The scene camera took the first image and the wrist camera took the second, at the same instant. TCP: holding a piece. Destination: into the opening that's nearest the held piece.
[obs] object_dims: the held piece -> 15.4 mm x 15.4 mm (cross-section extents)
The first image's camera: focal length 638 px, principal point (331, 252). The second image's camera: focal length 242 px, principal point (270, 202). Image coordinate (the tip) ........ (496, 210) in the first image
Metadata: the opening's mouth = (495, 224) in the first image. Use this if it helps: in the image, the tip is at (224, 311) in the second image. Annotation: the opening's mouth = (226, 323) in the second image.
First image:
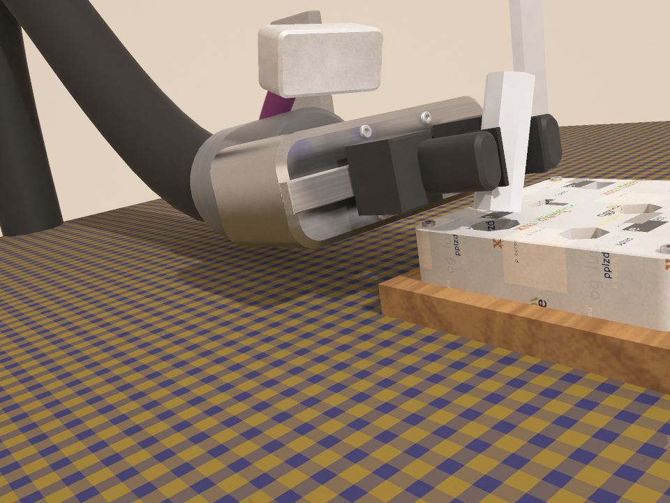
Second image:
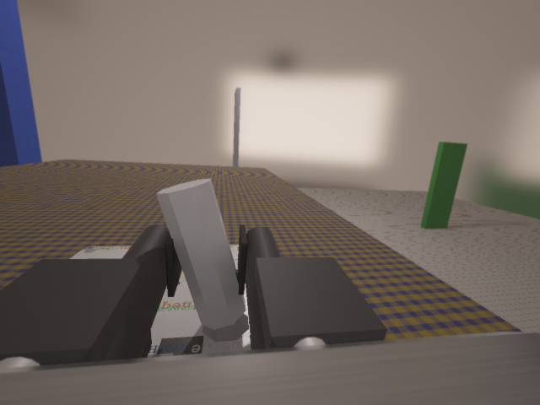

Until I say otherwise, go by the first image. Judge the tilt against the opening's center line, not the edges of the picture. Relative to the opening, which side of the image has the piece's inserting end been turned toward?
Left

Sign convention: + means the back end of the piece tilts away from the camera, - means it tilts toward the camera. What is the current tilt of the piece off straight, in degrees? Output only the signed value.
+12

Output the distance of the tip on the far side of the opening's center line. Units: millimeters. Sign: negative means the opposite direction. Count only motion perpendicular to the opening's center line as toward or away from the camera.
0
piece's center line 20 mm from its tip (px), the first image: (502, 152)
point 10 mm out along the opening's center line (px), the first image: (493, 196)
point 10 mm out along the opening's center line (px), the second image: (226, 299)
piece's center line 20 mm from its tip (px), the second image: (208, 261)
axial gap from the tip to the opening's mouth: 5 mm
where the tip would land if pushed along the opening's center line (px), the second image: (223, 323)
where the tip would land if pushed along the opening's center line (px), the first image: (497, 224)

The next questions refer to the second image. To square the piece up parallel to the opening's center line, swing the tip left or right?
left

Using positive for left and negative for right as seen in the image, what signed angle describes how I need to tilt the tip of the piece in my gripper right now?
16°
